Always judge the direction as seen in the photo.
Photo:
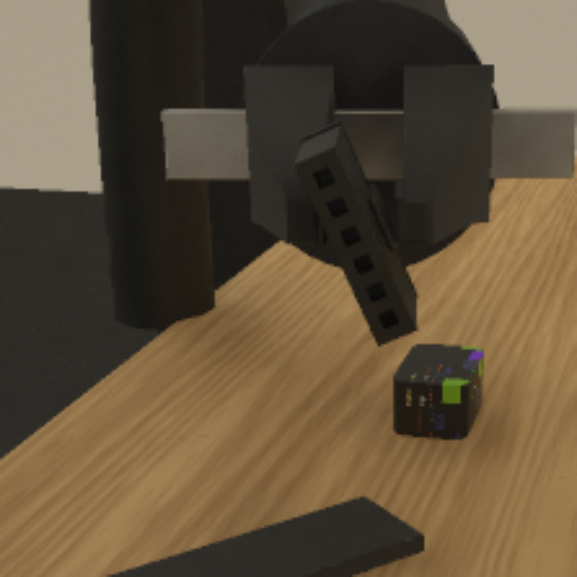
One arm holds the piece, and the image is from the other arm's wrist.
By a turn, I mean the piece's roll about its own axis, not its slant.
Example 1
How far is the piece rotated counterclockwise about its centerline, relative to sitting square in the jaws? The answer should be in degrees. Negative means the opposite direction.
23.4

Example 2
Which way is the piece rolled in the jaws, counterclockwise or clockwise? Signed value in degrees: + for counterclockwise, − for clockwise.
23.4
